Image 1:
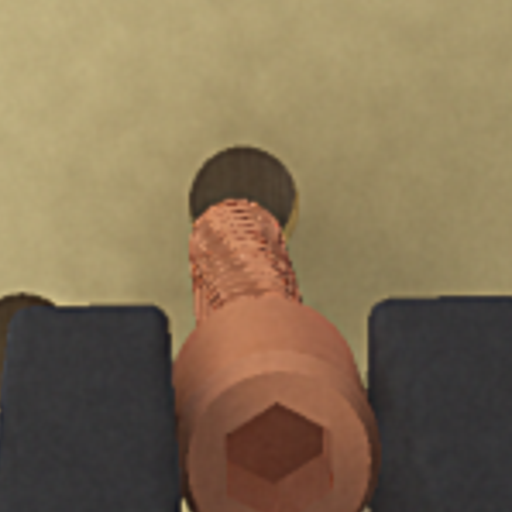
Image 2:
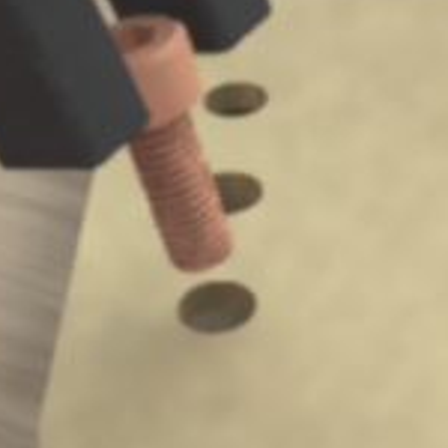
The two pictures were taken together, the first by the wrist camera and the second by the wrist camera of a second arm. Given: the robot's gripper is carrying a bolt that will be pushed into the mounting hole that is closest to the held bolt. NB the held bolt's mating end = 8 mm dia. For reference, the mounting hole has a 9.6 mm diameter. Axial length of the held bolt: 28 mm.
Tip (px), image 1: [236, 246]
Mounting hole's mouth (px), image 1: [243, 204]
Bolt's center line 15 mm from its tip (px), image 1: [255, 345]
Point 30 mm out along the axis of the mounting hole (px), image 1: [266, 310]
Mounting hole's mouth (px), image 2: [216, 306]
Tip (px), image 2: [203, 253]
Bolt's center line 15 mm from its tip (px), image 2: [163, 146]
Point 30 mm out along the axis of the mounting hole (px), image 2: [187, 91]
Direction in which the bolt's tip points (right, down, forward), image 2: [0.21, 0.78, 0.59]
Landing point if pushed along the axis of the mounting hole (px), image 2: [209, 296]
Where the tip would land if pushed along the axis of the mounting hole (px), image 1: [233, 226]

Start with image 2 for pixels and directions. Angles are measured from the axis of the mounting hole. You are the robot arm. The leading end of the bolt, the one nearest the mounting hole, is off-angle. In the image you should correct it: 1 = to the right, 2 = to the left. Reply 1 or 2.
2

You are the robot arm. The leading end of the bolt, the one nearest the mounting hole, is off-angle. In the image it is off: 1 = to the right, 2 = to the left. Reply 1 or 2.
1

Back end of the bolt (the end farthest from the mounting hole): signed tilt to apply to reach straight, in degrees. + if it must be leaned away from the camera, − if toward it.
-5.2°

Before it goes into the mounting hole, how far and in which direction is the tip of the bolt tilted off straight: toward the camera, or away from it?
5.2° toward the camera

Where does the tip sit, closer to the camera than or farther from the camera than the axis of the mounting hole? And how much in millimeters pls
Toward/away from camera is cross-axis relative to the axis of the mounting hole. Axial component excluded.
2 mm farther

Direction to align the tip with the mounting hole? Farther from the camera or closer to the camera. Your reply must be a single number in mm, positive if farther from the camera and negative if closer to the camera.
-2

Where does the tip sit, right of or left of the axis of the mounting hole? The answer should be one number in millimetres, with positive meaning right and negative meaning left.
-1

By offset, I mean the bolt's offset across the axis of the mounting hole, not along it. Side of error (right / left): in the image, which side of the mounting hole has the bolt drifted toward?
Left
